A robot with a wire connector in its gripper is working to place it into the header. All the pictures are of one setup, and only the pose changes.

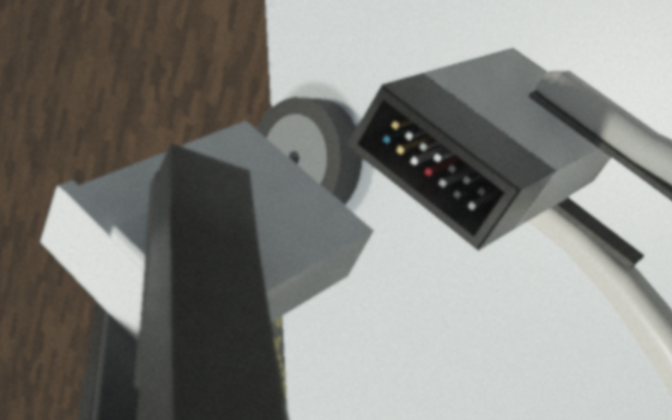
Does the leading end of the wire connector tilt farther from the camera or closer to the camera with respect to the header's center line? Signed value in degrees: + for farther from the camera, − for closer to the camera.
-7
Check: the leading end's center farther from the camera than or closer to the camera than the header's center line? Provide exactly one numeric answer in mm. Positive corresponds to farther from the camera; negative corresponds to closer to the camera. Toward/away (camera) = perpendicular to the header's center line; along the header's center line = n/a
2
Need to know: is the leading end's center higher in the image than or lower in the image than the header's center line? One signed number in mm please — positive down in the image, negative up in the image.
-3
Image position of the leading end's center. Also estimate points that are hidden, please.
(297, 196)
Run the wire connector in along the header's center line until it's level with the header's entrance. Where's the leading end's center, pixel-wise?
(409, 152)
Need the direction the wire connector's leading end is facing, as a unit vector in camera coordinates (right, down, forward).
[0.68, -0.29, 0.67]

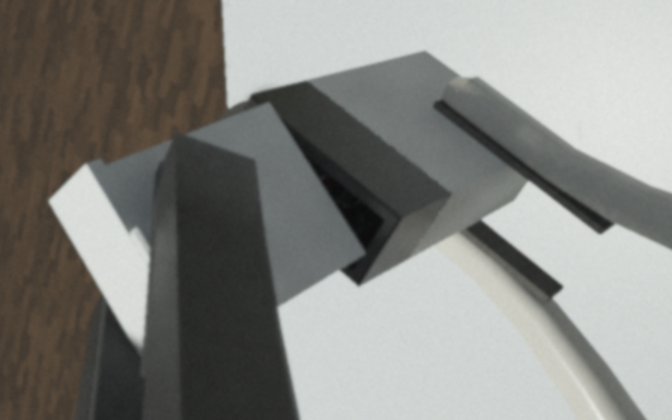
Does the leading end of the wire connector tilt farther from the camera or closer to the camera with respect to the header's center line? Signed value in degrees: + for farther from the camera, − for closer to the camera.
-5
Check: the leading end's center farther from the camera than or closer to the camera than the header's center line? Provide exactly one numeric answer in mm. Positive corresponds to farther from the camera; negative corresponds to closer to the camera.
0
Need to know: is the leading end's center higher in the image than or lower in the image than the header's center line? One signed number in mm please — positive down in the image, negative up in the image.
0
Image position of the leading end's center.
(298, 191)
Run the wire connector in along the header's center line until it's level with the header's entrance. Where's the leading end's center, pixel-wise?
(302, 189)
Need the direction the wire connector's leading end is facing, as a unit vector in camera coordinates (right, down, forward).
[0.67, -0.29, 0.69]

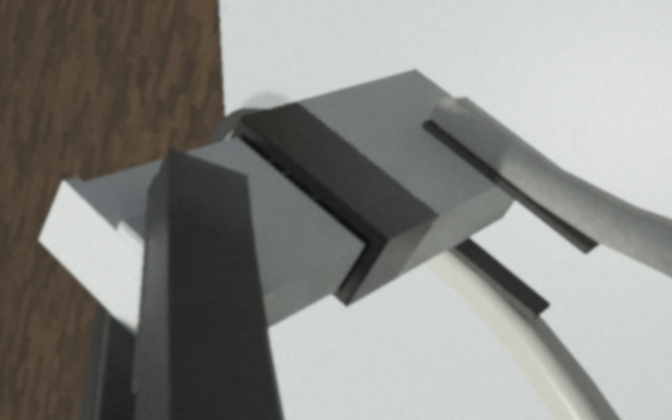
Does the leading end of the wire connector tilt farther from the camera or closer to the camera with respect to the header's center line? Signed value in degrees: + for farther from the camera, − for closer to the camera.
0
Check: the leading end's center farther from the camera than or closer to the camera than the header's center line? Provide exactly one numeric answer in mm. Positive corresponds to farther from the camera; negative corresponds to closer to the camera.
0
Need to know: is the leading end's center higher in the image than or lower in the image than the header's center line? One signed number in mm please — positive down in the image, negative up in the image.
0
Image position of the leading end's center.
(286, 212)
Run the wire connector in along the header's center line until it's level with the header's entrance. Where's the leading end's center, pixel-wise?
(290, 211)
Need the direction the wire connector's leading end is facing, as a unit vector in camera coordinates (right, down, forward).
[0.63, -0.21, 0.75]

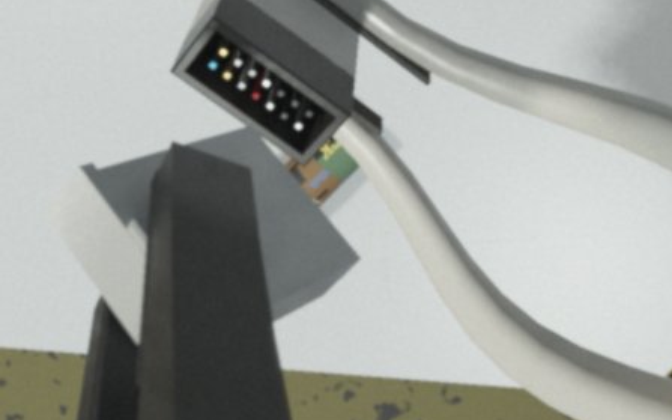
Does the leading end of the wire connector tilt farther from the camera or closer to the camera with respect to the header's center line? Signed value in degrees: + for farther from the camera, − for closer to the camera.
8
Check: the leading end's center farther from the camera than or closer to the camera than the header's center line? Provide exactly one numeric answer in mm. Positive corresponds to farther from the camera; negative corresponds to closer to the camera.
1
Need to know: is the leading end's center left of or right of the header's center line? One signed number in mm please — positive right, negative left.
7
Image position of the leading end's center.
(288, 209)
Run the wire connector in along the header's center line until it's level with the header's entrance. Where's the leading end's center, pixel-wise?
(305, 110)
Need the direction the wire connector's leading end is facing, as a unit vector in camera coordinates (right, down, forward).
[0.63, -0.21, 0.75]
